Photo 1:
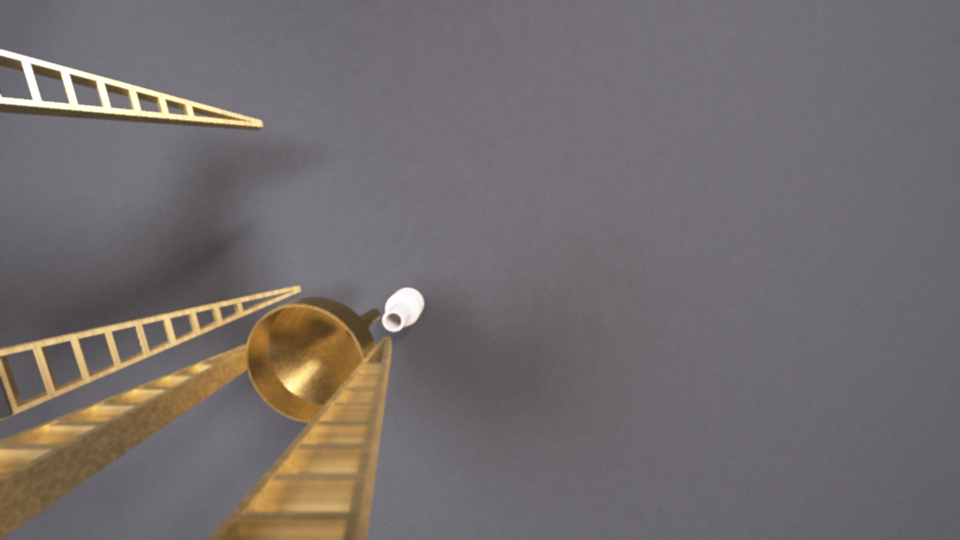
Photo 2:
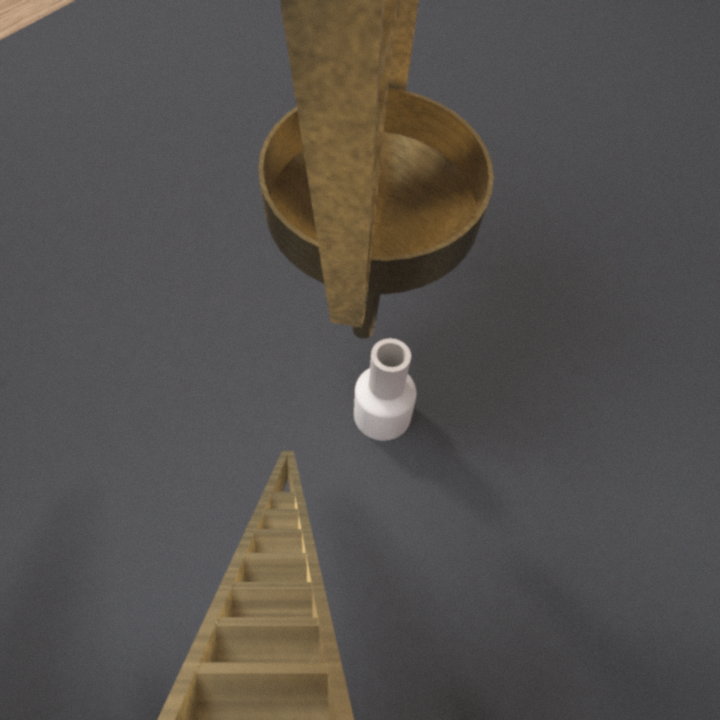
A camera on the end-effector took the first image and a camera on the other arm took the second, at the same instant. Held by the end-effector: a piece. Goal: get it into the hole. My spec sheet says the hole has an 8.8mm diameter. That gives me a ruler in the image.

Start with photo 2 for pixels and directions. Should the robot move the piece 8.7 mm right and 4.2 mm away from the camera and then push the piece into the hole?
No. Tilt the piece's rear end 6° away from the camera, pivoting on its tip. Then make that move, and slide it straight in.
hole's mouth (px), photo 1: (393, 320)
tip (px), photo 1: (374, 314)
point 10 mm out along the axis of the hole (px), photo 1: (388, 326)
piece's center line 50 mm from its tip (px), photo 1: (319, 355)
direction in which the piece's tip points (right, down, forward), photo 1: [0.10, -0.18, 0.98]
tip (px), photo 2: (363, 329)
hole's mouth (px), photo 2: (391, 354)
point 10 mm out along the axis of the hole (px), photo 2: (393, 335)
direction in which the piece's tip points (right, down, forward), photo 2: [-0.04, 0.45, 0.89]
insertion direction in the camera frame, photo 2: [-0.04, 0.54, 0.84]
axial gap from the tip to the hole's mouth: 17.5 mm
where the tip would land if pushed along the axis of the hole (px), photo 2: (361, 363)
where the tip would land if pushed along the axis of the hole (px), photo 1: (384, 305)
